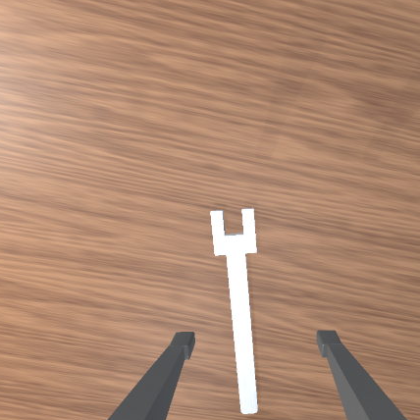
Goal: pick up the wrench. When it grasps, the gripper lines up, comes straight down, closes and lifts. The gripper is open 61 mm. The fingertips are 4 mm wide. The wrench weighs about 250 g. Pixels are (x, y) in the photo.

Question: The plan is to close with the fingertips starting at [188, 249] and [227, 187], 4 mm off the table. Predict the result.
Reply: A finger catches its edge, and pushes it aside.
